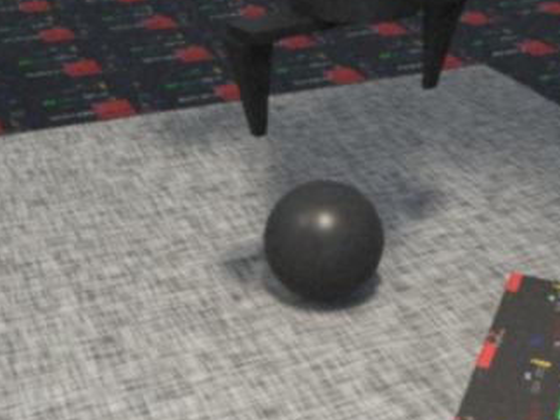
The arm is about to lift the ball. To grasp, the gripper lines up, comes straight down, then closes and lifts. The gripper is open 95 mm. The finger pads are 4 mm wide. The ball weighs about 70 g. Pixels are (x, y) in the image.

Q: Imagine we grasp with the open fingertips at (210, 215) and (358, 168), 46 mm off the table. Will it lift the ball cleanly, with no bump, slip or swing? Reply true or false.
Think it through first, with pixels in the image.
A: Way in: clear.
Between the pads: nothing. They close 2 mm to the side of it.
Answer: false
